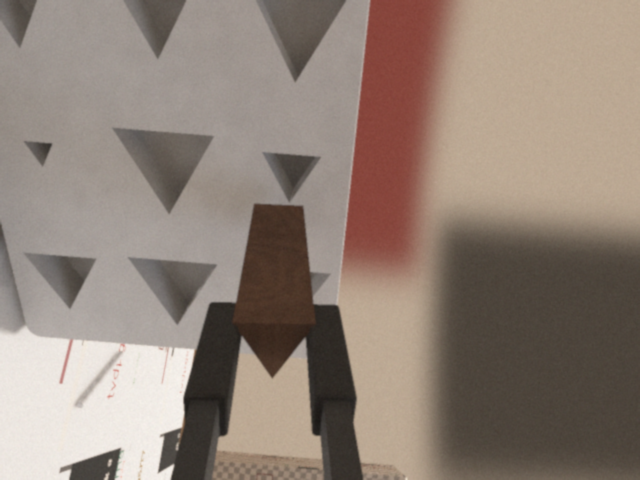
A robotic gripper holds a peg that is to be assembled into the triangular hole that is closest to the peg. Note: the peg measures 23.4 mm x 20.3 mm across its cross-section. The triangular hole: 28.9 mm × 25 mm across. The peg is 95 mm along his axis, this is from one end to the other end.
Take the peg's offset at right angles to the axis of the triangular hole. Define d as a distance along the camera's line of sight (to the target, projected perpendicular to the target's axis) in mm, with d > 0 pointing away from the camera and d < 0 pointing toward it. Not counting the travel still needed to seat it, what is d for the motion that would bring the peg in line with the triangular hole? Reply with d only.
-20.1
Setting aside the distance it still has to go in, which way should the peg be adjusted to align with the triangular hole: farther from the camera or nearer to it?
Nearer
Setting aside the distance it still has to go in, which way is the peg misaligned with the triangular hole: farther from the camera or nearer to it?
Farther
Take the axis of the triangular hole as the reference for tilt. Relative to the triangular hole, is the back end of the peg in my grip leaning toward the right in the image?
Yes
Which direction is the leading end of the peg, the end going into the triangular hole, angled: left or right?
left
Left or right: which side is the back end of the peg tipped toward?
Right
